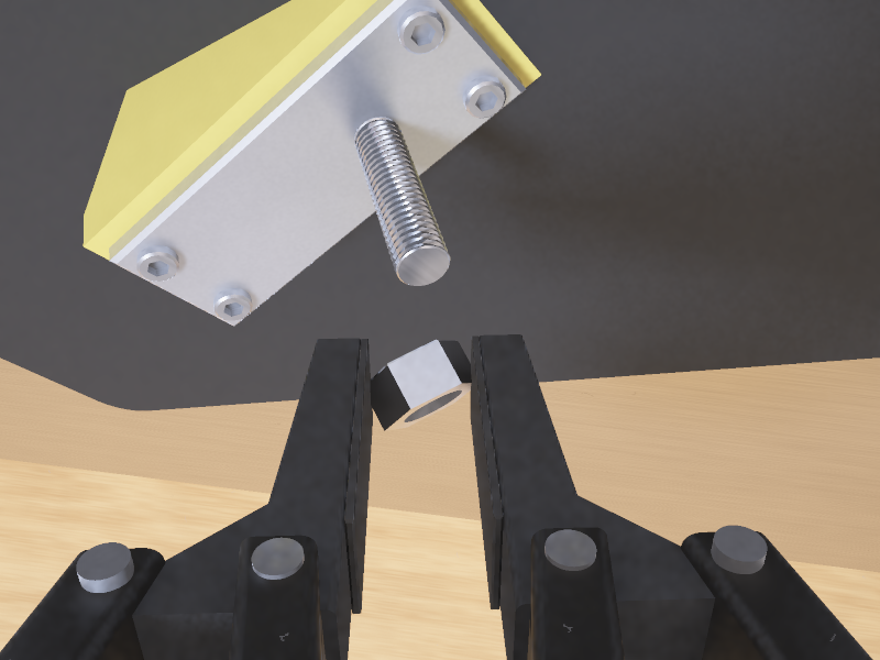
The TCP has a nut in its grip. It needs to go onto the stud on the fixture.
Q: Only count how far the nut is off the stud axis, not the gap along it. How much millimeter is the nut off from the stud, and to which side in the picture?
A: 5.9 mm to the left
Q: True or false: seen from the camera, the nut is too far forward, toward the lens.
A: False
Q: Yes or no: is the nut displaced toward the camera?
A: No
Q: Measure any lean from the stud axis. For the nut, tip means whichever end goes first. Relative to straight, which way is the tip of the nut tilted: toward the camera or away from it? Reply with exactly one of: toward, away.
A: toward
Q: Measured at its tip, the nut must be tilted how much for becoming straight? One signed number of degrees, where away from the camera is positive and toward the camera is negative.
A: +26°
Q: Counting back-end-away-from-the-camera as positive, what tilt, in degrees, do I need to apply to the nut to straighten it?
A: -26 degrees
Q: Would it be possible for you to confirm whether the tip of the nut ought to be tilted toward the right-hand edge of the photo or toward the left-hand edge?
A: It ought to be tilted toward the right-hand edge.
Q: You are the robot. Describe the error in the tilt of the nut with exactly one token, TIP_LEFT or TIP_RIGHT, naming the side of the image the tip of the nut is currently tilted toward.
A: TIP_LEFT
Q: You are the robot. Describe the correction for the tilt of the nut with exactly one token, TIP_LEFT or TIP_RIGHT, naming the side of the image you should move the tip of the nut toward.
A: TIP_RIGHT
